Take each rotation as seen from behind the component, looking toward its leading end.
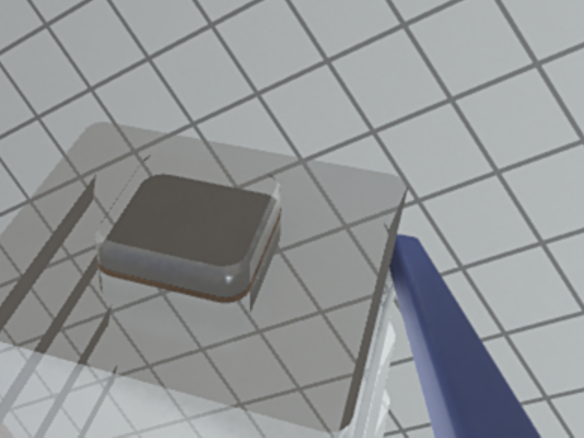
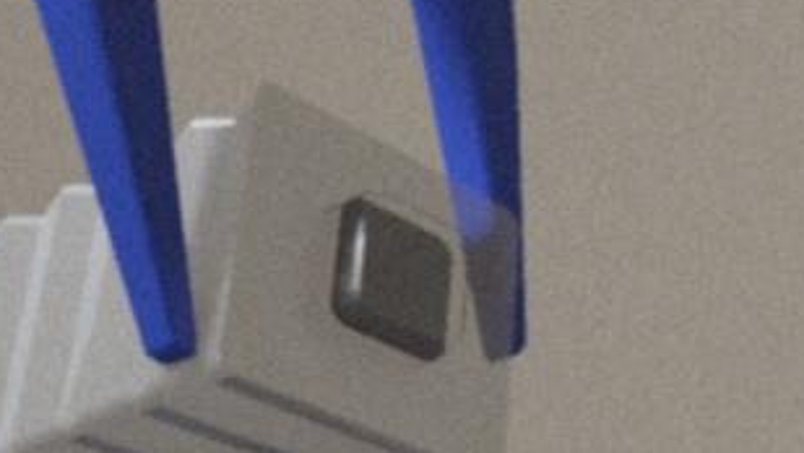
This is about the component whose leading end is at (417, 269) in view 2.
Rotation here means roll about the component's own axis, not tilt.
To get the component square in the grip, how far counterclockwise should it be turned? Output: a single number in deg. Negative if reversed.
-20
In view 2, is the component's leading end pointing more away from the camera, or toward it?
Toward
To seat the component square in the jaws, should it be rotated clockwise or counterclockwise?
Clockwise
